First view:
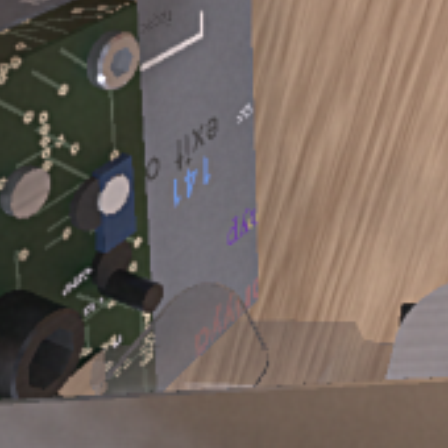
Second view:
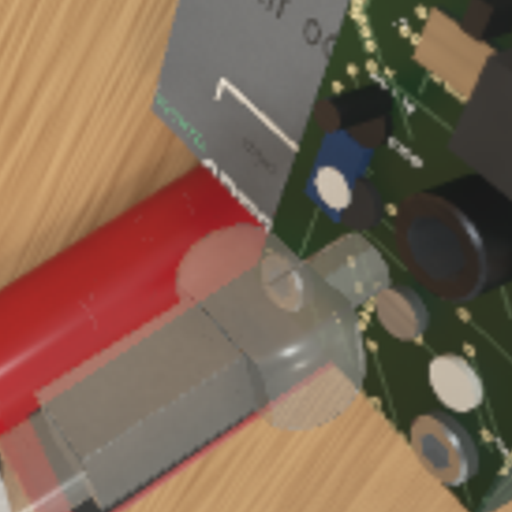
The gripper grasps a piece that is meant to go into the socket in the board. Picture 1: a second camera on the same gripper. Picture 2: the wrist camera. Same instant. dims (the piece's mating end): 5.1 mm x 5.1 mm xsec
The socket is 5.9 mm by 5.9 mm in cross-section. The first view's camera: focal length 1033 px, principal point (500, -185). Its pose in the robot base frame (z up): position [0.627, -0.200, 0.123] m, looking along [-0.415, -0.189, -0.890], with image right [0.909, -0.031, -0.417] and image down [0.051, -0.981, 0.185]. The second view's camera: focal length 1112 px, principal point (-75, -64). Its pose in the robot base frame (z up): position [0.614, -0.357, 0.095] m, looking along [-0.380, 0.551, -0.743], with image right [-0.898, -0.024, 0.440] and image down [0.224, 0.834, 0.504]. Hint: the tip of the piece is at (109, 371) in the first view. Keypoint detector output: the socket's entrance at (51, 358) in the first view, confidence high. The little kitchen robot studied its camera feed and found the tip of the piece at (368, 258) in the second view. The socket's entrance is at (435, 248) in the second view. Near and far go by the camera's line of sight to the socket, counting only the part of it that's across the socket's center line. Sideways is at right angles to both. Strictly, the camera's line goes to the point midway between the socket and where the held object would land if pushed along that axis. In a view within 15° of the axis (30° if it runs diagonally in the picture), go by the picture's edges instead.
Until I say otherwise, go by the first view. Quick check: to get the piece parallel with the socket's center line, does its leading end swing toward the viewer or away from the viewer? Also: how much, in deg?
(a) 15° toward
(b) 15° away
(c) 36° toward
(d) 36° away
a
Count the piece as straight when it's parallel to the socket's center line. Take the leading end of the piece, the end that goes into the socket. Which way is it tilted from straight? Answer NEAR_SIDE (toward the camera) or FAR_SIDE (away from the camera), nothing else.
FAR_SIDE
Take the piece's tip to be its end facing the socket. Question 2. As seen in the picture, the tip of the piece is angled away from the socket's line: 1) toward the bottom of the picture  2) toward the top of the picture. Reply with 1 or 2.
1
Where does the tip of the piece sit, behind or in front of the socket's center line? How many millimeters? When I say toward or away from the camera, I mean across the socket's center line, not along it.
1 mm behind
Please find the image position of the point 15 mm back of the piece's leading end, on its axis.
(213, 376)
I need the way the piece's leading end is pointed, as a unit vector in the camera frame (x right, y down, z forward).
[-0.87, 0.21, 0.45]
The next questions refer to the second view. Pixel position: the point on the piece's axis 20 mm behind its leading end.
(186, 374)
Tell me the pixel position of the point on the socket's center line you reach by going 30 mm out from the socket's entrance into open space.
(172, 354)
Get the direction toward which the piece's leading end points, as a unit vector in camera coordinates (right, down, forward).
[0.87, -0.44, 0.22]
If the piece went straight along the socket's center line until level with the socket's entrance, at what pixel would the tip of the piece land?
(423, 236)
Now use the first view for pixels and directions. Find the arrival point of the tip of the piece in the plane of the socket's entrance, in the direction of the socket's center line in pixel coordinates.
(62, 350)
